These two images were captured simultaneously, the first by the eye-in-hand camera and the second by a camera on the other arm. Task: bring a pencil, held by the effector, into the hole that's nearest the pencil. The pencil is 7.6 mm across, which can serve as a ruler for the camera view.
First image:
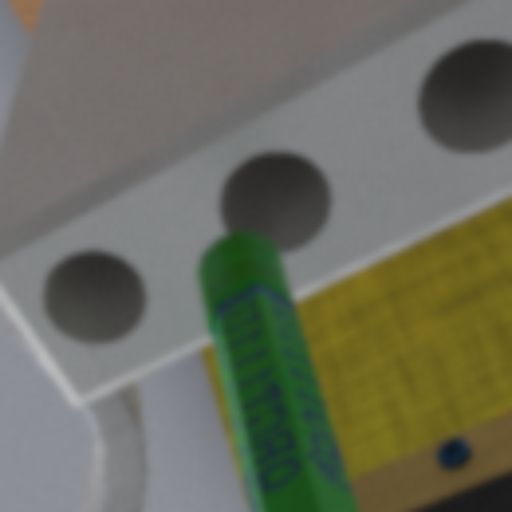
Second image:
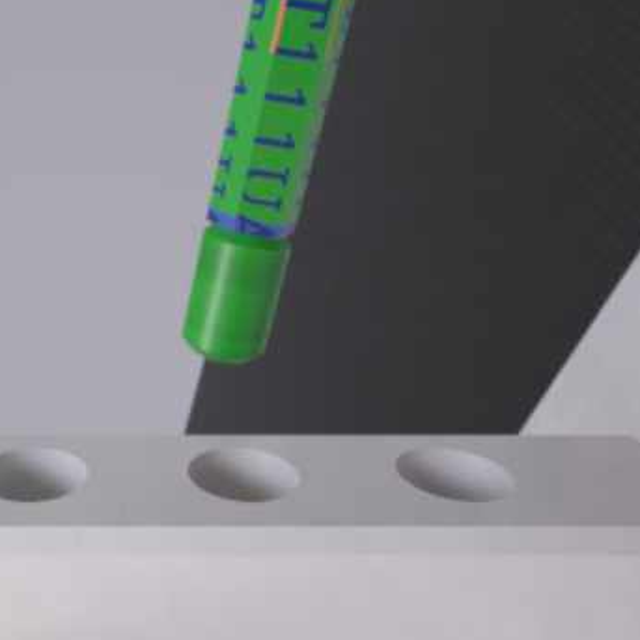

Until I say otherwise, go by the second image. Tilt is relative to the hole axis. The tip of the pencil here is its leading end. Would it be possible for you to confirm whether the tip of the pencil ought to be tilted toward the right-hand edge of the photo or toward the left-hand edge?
It ought to be tilted toward the right-hand edge.
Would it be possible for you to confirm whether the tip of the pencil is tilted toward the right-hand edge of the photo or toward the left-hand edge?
It is tilted toward the left-hand edge.
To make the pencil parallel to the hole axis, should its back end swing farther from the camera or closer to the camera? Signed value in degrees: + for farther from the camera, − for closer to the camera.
0
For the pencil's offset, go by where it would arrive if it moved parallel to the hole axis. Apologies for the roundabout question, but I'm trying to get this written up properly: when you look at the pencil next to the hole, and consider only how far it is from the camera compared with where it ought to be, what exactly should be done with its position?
Move it closer to the camera
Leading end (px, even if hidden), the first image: (238, 266)
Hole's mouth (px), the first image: (275, 204)
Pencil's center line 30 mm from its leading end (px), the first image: (283, 438)
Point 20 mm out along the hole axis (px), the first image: (271, 311)
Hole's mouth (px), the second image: (242, 473)
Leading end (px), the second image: (220, 350)
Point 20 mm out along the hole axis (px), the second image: (260, 269)
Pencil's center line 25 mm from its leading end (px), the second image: (289, 58)
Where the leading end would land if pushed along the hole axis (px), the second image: (212, 465)
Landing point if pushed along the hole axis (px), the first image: (242, 204)
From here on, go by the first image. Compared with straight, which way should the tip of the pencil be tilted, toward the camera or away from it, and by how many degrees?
Toward the camera, 3°
